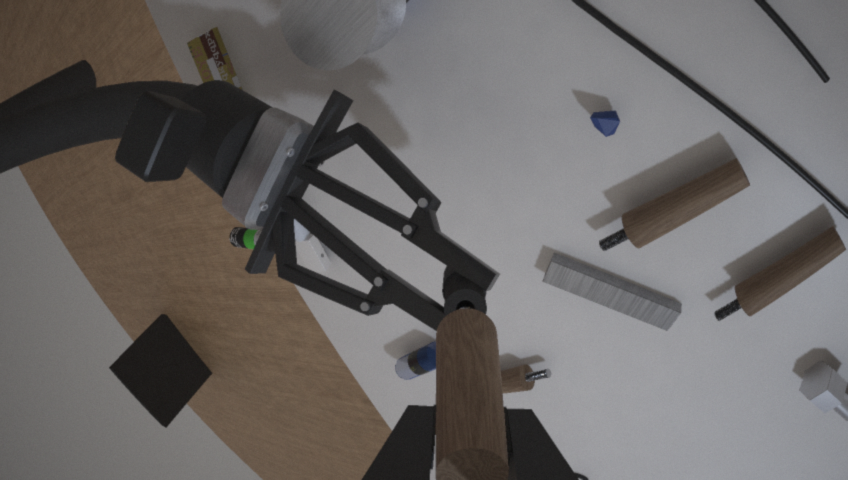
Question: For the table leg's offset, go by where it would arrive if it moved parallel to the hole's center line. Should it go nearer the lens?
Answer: No
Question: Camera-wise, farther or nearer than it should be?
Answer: Nearer
